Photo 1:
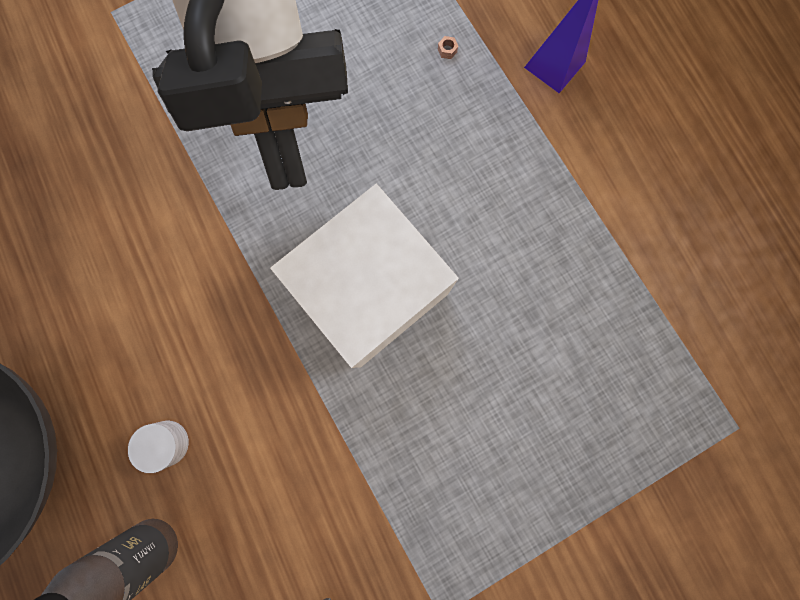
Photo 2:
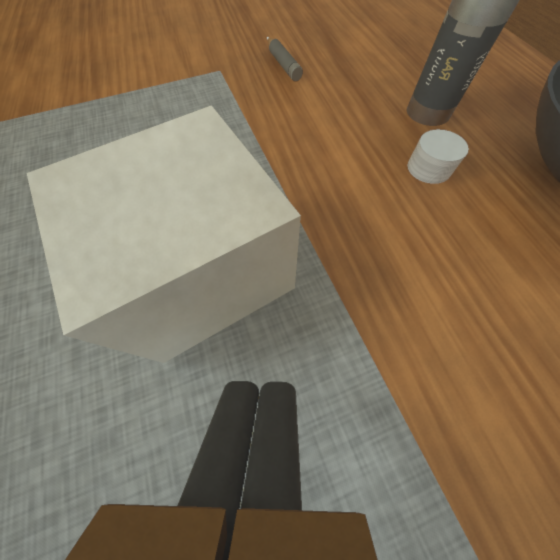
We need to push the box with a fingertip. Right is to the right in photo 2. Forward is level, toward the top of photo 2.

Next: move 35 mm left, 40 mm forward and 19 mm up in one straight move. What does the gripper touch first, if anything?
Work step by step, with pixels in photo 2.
Path of the gripper's tip: (259, 390) to (168, 274)
Height above the table: 56 mm to 76 mm
After 43 mm, a finger hits the box at (157, 293).
Answer: The box

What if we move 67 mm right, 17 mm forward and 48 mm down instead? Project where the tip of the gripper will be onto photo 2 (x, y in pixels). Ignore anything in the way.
(383, 360)

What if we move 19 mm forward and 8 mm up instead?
(259, 336)

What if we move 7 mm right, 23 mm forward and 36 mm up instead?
(274, 302)

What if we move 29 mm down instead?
(265, 391)

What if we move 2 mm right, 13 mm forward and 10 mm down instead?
(267, 359)

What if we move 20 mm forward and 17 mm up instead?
(257, 327)

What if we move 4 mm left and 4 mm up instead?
(249, 390)

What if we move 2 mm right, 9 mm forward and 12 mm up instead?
(262, 362)
